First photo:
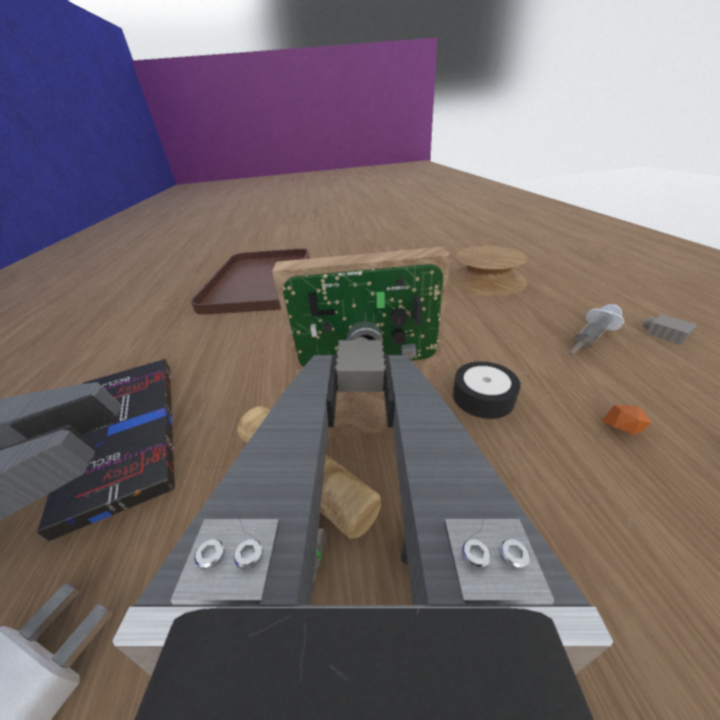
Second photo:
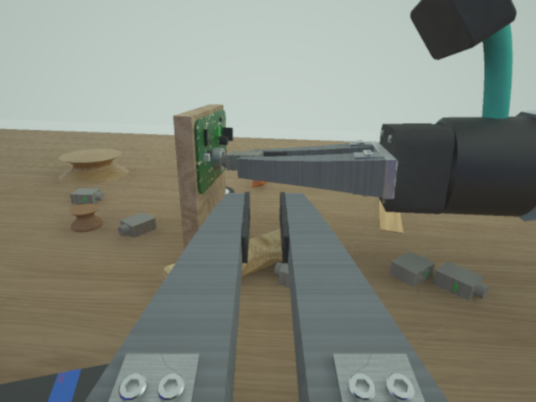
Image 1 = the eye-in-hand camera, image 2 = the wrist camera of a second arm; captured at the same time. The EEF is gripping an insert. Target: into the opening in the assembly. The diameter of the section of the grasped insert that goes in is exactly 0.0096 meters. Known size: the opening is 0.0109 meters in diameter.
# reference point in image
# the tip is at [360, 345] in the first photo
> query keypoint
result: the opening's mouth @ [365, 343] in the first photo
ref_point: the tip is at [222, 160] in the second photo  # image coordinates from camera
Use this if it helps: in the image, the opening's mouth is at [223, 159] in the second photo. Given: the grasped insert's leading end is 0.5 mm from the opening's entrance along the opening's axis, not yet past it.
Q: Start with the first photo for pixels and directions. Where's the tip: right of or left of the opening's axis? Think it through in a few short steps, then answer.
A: Tip at [360, 345], opening at [365, 343]
Gap along the axis ≈ 0.5 mm
Pushed straight in, it lands at [360, 344]
Its miss has a component of 5.1 px left
Scale that way ≈ 2.03 px/mm
Offset = 5.1 / 2.03 = 2.5 mm
=> Left
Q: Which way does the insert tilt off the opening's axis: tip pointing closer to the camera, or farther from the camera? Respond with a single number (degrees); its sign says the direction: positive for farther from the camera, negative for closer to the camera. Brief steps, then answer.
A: If it were straight, the insert would be seen about 34° from end-on
It's seen about 30° from end-on
Its tail end leans 34 - 30 = 4° closer to the camera, so its tip points farther from the camera
=> +4
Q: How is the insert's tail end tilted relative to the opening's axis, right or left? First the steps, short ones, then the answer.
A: Tip at [360, 345]
30 mm back along its center line: [360, 381]
If it were straight, that would be at [364, 384]
The difference has a component of 3.9 px left
At about 2.41 px/mm, that's 3.9 / 2.41 = 1.6 mm
Its tail end leans asin(1.6 / 30) = 3° that way, so its tip points right
=> Left
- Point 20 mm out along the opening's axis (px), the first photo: [368, 368]
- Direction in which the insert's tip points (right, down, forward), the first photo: [0.00, -0.56, 0.83]
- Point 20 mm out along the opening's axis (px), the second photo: [248, 160]
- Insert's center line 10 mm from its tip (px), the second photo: [235, 160]
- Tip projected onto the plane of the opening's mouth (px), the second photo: [222, 160]
